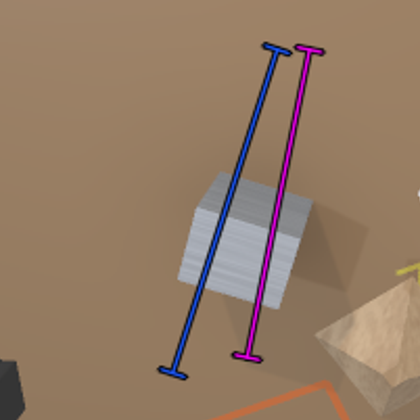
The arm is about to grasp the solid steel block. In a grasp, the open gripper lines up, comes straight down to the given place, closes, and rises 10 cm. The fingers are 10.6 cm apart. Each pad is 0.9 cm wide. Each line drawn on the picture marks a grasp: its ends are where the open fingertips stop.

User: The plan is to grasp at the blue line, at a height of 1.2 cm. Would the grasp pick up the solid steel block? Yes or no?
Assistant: Yes
